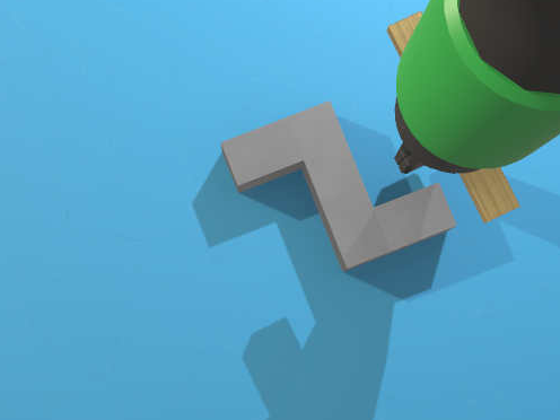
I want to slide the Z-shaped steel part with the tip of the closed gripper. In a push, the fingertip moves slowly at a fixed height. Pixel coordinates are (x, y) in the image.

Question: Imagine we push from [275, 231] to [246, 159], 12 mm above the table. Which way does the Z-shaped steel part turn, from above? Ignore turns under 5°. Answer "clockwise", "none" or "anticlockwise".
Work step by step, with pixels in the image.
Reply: In the image, it goes mostly up.
The center of mass is at [336, 187].
The push's line passes left of the center of mass.
Pushing up, left of the center of mass, turns it clockwise.
Answer: clockwise
